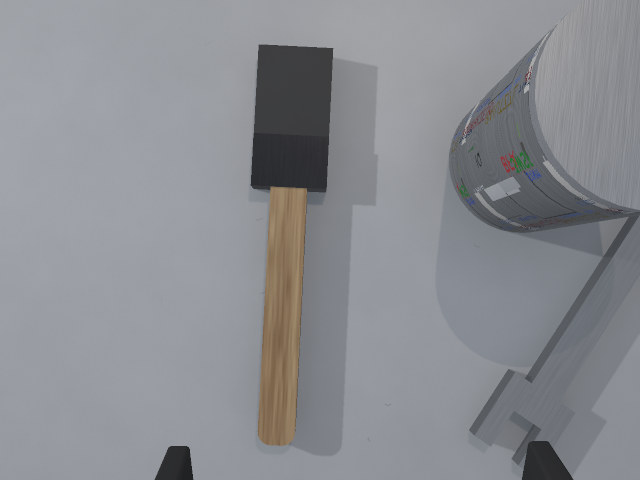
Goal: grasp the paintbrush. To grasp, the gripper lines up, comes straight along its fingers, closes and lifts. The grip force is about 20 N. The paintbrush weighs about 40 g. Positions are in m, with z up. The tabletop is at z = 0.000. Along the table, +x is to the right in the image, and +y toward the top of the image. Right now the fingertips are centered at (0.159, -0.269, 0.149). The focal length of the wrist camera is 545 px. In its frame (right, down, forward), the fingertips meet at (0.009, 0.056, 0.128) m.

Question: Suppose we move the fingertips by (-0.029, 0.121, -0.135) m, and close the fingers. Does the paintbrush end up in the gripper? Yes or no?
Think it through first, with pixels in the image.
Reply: Open fingertips: (197, 121) and (353, 120)
Their height above the table: 0.014 m
Way in: clear.
The fingers overlap it by 0.004 m from their tips.
Width at the pads: 0.037 m
Once gripped, the pads press on it head-on.
Weight: about 40 g
Center of mass: (288, 209)
The pads can hold that.
Answer: Yes

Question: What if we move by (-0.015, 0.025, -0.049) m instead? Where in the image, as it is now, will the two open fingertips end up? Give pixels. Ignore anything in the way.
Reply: (181, 342) and (418, 339)

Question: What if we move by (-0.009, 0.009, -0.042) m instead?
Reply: (193, 399) and (441, 395)
